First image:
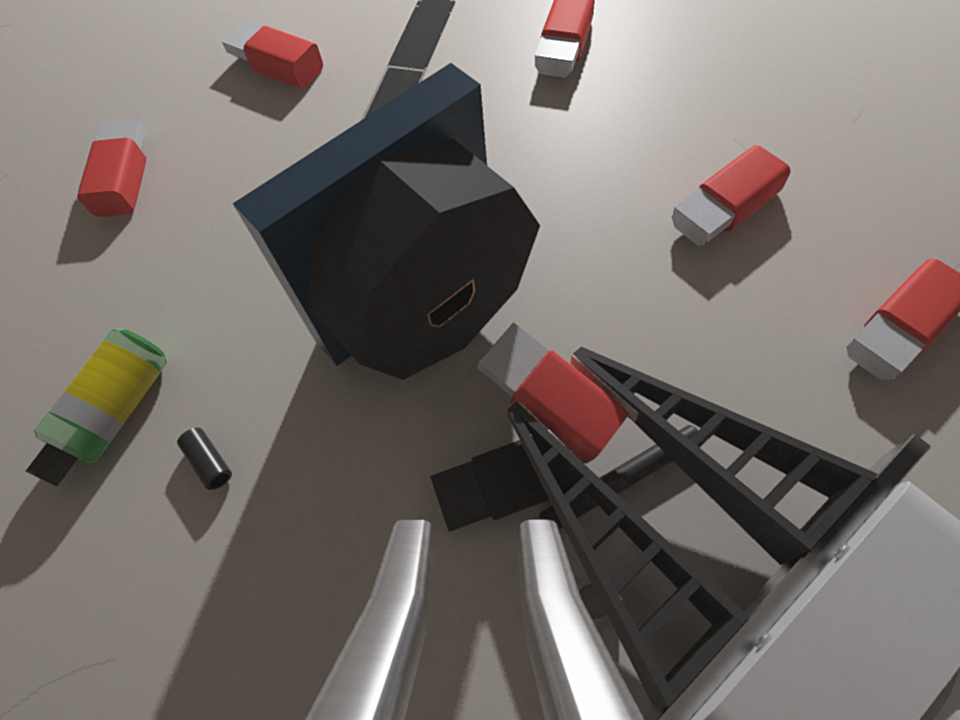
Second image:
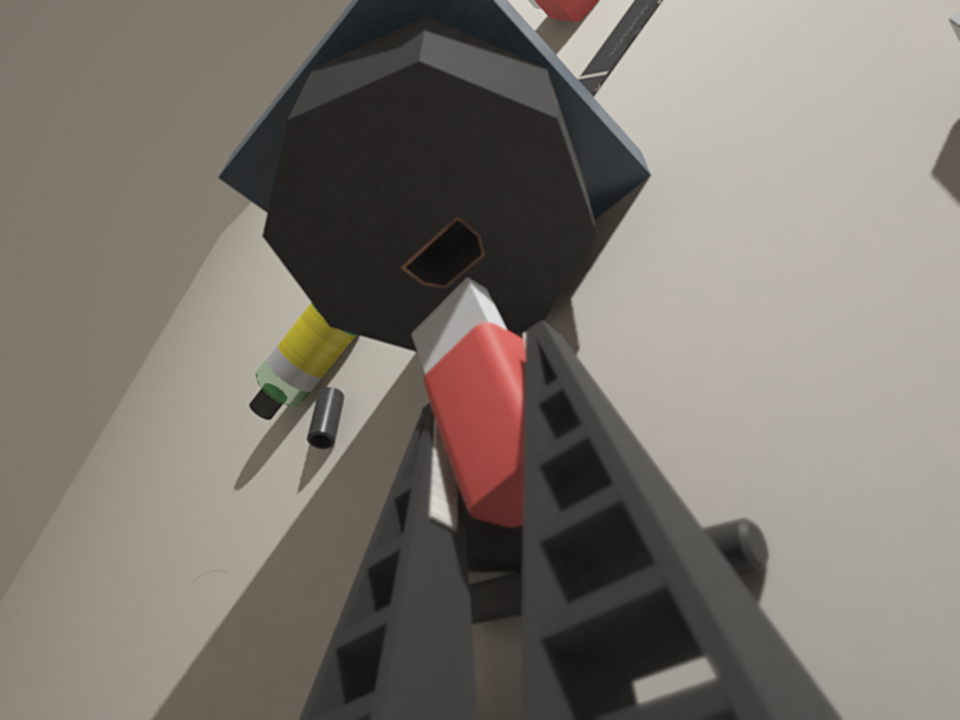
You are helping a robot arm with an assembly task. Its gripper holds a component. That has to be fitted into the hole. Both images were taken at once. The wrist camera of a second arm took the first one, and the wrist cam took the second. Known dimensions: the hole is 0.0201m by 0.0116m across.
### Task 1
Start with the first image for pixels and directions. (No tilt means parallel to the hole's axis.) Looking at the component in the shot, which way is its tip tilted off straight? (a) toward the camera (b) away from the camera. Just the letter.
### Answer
a
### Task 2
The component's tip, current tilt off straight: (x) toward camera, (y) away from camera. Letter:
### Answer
x
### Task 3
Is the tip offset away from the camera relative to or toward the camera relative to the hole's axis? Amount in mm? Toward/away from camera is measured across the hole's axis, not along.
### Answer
2.8 mm away
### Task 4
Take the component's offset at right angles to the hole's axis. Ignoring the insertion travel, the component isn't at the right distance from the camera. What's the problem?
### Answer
It's too far from the camera.
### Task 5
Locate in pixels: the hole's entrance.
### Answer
x=452, y=306
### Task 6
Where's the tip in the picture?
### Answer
x=494, y=346
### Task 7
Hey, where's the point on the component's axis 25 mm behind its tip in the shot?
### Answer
x=549, y=391
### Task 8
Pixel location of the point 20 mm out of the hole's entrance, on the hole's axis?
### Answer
x=489, y=341
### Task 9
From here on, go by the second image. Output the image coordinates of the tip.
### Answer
x=454, y=314
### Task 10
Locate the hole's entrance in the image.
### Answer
x=447, y=257
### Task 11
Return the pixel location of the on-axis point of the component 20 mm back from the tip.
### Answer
x=480, y=374
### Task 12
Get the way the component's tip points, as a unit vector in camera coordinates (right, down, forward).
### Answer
[-0.30, -0.69, 0.66]
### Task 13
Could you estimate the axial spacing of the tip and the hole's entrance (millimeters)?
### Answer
21.6
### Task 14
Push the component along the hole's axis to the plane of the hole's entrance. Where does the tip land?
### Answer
x=456, y=262
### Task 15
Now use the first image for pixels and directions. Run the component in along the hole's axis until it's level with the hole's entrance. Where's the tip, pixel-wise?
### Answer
x=454, y=309
